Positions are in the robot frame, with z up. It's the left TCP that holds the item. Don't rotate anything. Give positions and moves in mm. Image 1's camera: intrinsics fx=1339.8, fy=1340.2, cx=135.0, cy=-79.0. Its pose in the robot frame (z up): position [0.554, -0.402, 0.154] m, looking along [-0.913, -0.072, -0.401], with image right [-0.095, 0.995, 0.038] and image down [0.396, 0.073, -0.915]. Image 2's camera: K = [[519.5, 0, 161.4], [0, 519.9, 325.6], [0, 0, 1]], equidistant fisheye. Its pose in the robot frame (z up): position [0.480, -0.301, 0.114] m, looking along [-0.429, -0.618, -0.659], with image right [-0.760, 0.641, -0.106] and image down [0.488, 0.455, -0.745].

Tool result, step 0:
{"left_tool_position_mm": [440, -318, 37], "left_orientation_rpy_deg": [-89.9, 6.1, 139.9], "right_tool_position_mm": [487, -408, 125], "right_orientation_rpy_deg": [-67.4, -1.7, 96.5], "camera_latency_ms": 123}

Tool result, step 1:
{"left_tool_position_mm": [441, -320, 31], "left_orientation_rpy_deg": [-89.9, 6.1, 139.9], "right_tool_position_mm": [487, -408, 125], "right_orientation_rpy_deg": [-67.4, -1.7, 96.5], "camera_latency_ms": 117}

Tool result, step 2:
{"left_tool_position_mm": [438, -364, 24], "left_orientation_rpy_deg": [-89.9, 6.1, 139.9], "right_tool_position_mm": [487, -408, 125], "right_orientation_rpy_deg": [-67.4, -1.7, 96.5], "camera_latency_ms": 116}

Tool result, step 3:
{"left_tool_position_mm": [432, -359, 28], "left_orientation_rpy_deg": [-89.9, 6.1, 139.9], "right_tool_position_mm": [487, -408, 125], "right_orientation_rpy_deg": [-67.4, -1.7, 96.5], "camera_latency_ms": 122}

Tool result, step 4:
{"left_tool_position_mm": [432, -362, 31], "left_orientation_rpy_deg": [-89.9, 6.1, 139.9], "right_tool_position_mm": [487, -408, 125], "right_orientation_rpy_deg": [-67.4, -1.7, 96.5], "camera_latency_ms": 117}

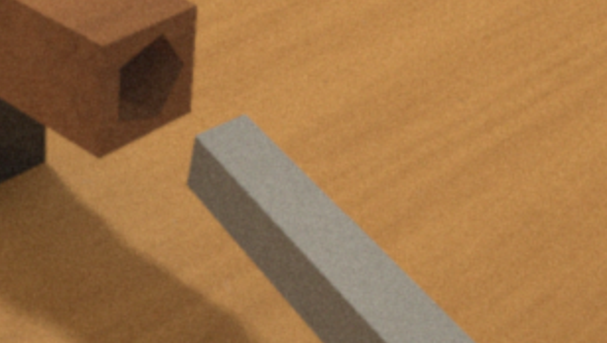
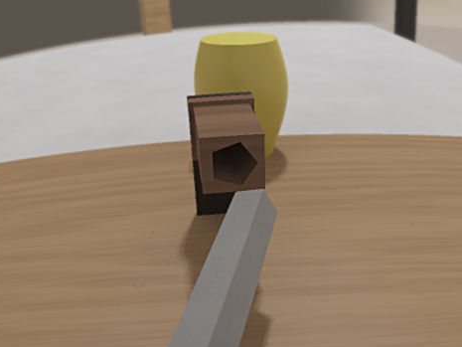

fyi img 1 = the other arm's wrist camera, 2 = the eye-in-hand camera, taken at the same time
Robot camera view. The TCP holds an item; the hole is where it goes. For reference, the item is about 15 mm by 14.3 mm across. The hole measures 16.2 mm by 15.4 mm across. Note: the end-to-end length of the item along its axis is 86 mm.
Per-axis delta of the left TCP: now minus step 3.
[0, -3, 3]
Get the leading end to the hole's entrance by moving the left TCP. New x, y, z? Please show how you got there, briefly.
Now at [432, -362, 31]
Move by [-5, -13, 10]
x: 432 - 5 = 427
y: -362 - 13 = -375
z: 31 + 10 = 41
Answer: [427, -375, 41]
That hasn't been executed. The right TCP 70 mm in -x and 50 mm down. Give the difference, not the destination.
[-70, 0, -50]
